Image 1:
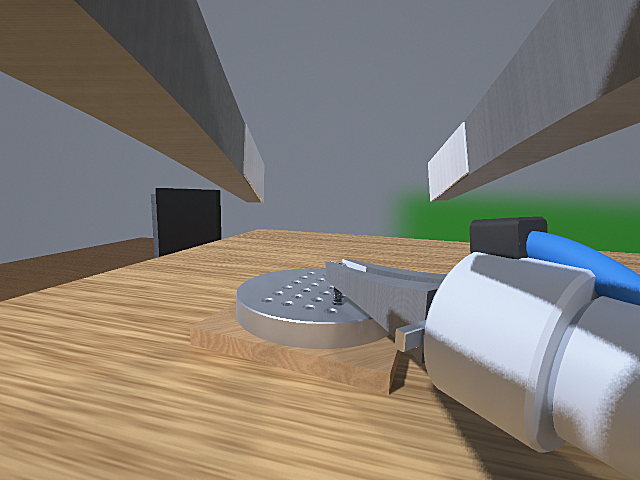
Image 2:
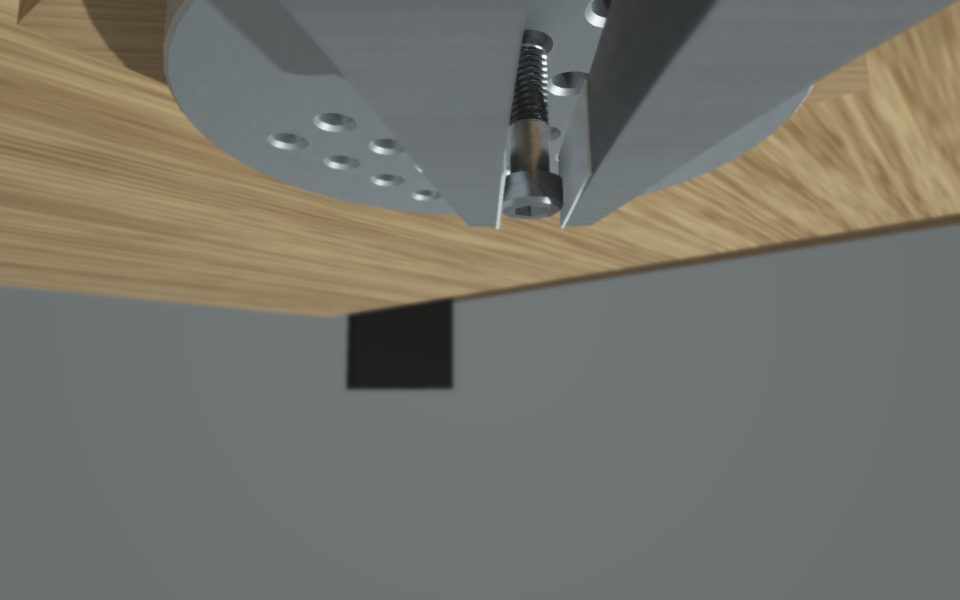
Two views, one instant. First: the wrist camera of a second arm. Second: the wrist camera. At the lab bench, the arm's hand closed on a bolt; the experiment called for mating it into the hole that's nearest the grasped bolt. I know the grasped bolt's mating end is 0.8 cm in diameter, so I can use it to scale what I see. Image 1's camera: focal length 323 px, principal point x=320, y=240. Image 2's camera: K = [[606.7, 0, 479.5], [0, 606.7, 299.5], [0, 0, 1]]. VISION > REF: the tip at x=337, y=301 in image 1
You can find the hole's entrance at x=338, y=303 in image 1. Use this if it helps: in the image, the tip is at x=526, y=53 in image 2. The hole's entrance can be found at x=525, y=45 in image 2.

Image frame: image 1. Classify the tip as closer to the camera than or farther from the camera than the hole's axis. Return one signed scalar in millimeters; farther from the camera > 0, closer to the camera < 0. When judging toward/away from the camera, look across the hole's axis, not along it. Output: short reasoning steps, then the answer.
Image 1: tip at x=337, y=301, hole at x=338, y=303
Image 2: tip at x=526, y=53, hole at x=525, y=45
Let g be the gap along the axis, d the offset away from image 1's camera, and s the offset to the right in image 1
s ≈ -0.9 mm
In image 1 it looks 1.2 mm out along the axis: 0.94 g + 0.35 d = 1.2
In image 2 it looks 0.2 mm across the axis (right is positive): -0.66 d - 0.75 s = 0.2
Solving: g = 1.0 mm, d = 0.7 mm
So: +0.7
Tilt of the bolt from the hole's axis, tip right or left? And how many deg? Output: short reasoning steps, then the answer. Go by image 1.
Tip at x=337, y=301
10 mm back along its center line: x=337, y=290
If it were straight, that would be at x=337, y=290
The difference has a component of 0.0 px right
At about 1.21 px/mm, that's 0.0 / 1.21 = 0.0 mm
Its tail end leans asin(0.0 / 10) = 0° that way
So: 0°
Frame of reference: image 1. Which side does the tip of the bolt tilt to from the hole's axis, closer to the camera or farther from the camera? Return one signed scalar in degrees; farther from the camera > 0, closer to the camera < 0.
0
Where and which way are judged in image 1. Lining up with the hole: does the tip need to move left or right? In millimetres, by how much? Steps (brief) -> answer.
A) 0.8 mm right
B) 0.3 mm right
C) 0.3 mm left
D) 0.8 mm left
Tip at x=337, y=301, hole at x=338, y=303
Gap along the axis ≈ 1.0 mm
Pushed straight in, it lands at x=337, y=302
Its miss has a component of 1.0 px left
Scale that way ≈ 1.2 px/mm
Offset = 1.0 / 1.2 = 0.8 mm
So: A
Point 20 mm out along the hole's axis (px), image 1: x=339, y=279
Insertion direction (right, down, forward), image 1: [-0.03, 0.99, 0.17]
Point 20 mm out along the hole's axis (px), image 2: x=528, y=141
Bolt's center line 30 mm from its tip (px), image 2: x=530, y=198
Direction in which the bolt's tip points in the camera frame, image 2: [-0.01, -0.99, 0.15]
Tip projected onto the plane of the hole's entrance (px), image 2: x=526, y=48
